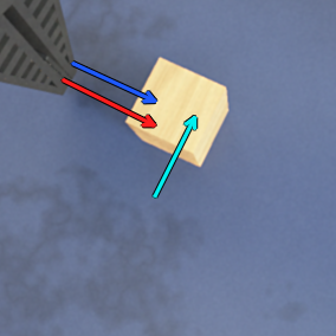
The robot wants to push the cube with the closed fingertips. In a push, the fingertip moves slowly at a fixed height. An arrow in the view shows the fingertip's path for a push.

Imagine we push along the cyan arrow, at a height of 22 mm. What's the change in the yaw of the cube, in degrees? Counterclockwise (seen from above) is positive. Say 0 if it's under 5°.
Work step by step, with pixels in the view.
The push goes from (155, 196) to (194, 117).
In the view, it goes mostly up.
The center of mass is at (181, 115). Projected to the push's height, it's at (178, 109).
The push's line passes right of the center of mass.
Pushing up, right of the center of mass, turns it counterclockwise.
Answer: 26
